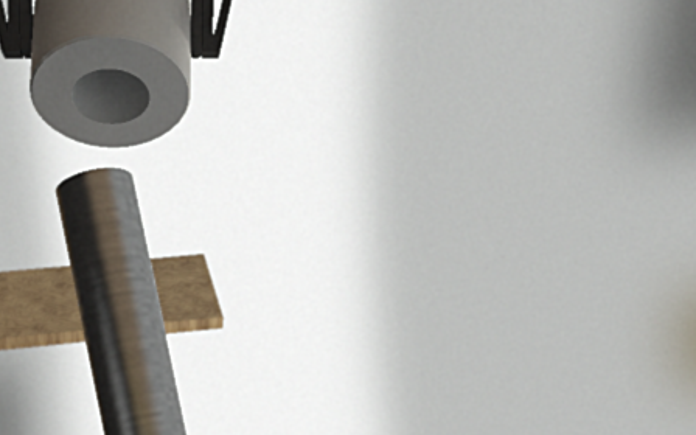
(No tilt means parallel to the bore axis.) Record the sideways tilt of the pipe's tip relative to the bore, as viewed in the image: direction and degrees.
Left, 13°
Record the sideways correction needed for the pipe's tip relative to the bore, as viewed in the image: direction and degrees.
Right, 13°
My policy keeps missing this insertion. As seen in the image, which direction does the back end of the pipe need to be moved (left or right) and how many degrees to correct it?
Left, 13 degrees
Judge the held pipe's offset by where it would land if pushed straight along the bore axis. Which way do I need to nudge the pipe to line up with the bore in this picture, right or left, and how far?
Right, 2.3 mm
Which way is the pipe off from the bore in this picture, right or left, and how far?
Left, 2.3 mm
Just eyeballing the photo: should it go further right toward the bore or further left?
It should go further right.
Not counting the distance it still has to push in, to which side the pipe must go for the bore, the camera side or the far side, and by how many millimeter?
To the far side, 4.2 mm.
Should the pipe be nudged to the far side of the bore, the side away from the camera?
Yes
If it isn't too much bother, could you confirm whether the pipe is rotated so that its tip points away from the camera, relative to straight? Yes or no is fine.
No
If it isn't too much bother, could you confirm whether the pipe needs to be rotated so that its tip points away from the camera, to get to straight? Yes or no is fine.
Yes
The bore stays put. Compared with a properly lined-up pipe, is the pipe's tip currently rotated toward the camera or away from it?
The tip is rotated 13° toward the camera.
